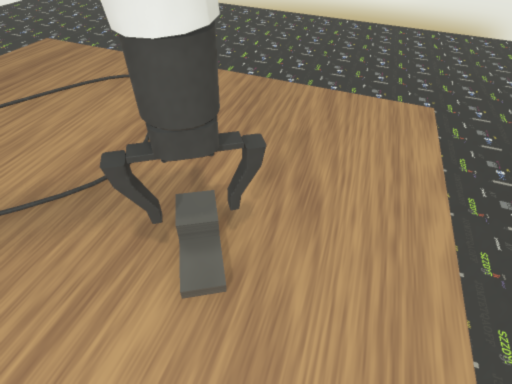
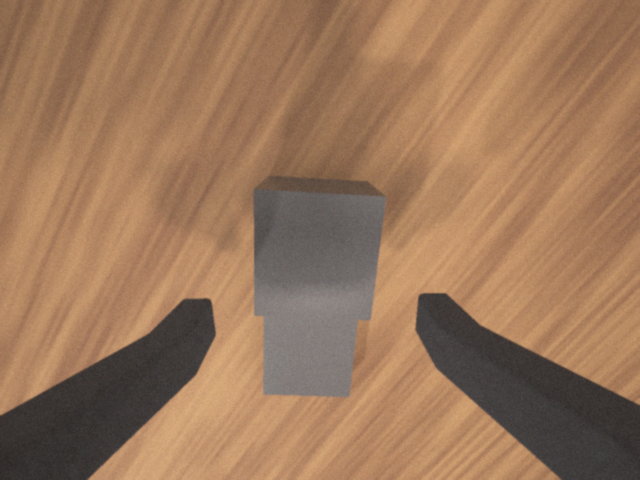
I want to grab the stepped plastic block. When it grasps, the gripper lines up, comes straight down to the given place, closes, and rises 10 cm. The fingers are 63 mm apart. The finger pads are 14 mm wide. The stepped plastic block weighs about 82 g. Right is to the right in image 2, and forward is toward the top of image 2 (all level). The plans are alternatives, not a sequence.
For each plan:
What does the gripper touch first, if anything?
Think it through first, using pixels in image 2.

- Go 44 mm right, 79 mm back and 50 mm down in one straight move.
Path of the gripper's tip: [315, 316] to [397, 394]
Height above the table: 45 mm to -5 mm
After 69 mm, a finger hits the stepped plastic block at [309, 390].
Answer: The stepped plastic block

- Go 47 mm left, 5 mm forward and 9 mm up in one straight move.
Path of the gripper's tip: [315, 316] to [146, 319]
Height above the table: 45 mm to 54 mm
Nothing is in the way.
Answer: Nothing

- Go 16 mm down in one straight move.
Path of the gripper's tip: [315, 316] to [315, 292]
Height above the table: 45 mm to 29 mm
Nothing is in the way.
Answer: Nothing
